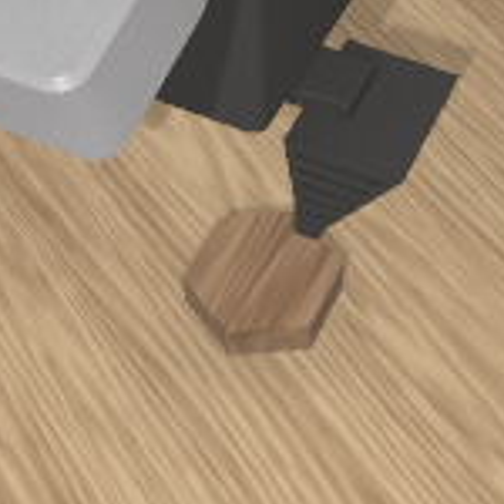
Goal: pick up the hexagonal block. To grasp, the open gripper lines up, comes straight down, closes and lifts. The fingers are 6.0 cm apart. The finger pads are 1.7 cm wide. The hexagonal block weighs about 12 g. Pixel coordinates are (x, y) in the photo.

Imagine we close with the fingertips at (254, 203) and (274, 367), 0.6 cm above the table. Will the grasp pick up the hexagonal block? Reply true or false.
true
